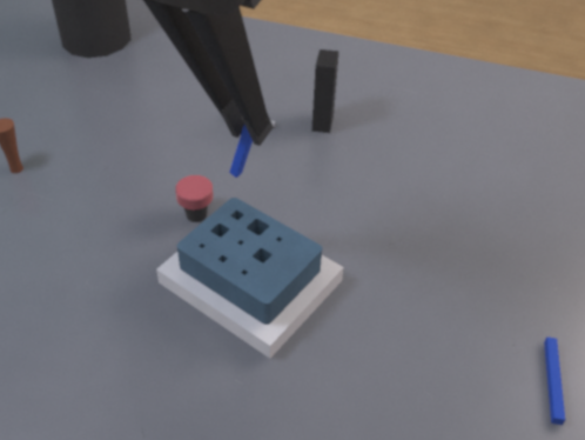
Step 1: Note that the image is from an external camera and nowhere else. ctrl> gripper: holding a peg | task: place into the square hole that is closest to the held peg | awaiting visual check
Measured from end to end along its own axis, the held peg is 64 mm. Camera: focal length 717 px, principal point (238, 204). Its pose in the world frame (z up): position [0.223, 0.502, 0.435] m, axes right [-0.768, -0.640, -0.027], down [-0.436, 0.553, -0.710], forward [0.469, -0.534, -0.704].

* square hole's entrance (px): (237, 215)
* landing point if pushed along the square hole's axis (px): (237, 214)
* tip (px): (235, 172)
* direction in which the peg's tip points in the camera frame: [-0.20, 0.56, 0.80]
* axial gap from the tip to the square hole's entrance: 44 mm
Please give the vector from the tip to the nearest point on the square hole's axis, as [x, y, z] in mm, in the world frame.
[0.1, 0.1, 0.0]
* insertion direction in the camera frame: [0.03, 0.71, 0.70]
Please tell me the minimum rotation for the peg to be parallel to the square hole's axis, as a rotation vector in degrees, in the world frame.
[0, 16, 0]
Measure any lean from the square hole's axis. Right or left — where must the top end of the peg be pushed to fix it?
It must be pushed to the left.
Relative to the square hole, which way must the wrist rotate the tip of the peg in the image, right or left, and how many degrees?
Right, 12 degrees
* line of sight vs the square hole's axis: 44°
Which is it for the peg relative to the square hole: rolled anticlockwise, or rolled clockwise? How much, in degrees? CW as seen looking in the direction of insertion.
Unclear from this view: somewhere between 14° clockwise and 26° anticlockwise. I'd look again from closer, or from another side.
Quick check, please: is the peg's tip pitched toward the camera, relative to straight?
No
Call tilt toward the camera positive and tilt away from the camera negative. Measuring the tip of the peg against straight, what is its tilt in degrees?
-11°
